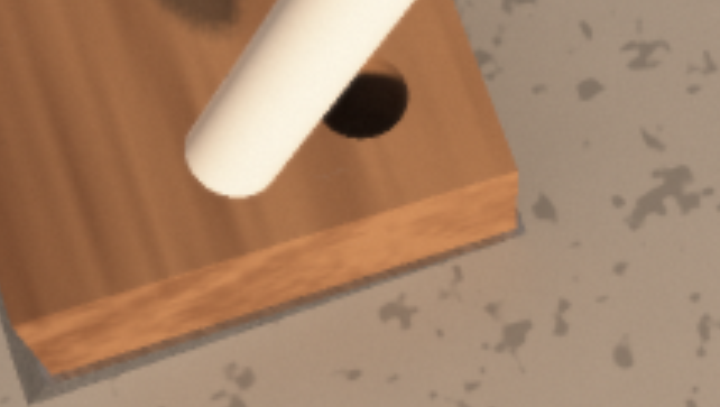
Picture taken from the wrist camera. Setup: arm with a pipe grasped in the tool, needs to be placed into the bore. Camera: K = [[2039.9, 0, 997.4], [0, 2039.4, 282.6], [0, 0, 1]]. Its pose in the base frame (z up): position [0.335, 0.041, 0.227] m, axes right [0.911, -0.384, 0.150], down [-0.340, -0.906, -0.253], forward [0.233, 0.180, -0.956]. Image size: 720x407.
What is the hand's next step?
Swing the pipe's rear end 22° to the left, pivoting on its tip. Shift the pipe 13 mm to the right and 9 mm away from the viewer. Then guide it straight in.

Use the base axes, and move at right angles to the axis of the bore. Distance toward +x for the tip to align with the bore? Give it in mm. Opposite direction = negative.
+14

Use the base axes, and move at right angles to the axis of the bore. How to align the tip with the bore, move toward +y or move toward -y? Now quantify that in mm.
+y, 7 mm

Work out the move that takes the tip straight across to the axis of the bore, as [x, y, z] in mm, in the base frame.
[13.8, 7.4, -1.3]

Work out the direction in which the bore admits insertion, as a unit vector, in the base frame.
[-0.09, 0.00, -1.00]

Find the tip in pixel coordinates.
(232, 154)

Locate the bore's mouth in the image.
(360, 95)

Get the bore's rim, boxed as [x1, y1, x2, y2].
[312, 53, 408, 138]

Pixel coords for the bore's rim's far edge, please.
(350, 54)

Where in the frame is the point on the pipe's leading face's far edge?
(222, 112)

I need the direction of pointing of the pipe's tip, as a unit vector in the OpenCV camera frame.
[-0.56, 0.34, 0.75]

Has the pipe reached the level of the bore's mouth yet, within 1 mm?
no

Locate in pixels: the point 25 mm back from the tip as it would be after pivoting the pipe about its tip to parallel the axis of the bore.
(197, 51)

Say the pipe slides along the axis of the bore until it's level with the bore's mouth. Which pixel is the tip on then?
(247, 200)

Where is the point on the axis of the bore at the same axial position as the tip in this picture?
(352, 44)
